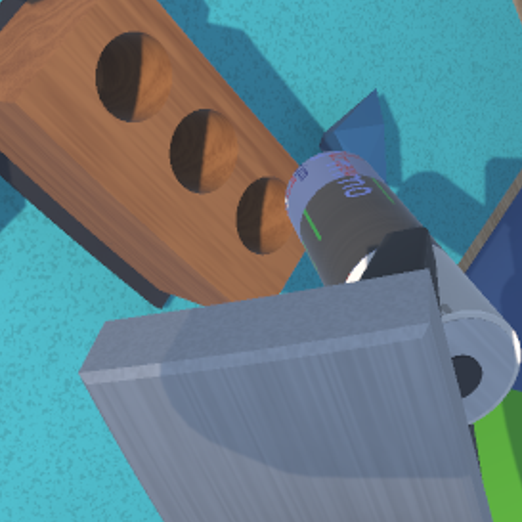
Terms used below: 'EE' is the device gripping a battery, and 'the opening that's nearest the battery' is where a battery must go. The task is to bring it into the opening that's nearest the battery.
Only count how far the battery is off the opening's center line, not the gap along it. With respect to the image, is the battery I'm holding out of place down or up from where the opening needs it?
down
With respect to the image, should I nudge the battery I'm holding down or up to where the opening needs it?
up
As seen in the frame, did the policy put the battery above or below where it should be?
Below
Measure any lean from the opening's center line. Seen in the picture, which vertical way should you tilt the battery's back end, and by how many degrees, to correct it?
Up, 18.4°
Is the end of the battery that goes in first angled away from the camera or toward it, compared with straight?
away
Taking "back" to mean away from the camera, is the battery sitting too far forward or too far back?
too far back
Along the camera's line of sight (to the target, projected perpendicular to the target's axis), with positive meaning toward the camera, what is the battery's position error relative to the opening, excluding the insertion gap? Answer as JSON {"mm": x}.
{"mm": -2.3}
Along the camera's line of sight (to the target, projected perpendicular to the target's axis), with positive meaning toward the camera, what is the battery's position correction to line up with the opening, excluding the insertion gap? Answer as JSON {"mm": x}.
{"mm": 2.3}
